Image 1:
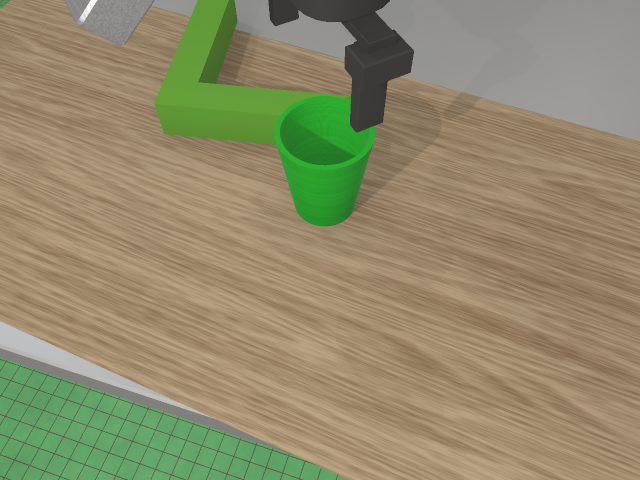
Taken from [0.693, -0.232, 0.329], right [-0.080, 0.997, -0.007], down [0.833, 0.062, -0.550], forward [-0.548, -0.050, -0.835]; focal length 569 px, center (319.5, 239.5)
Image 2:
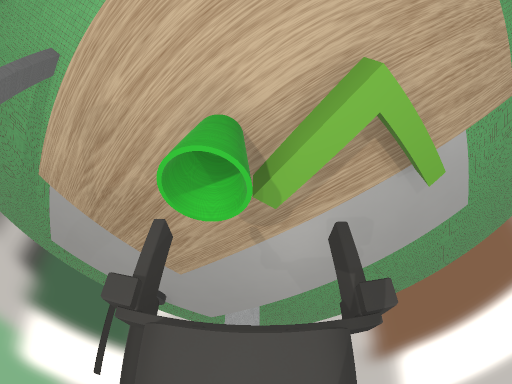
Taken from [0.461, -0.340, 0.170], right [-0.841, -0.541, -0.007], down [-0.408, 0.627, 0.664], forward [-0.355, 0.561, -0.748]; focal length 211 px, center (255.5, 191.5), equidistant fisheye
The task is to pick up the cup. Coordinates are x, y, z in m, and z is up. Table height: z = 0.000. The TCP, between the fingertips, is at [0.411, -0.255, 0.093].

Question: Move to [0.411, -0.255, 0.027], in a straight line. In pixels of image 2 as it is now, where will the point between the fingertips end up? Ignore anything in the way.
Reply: [252, 167]

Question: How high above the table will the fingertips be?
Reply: 0.027 m

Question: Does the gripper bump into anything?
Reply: Yes.
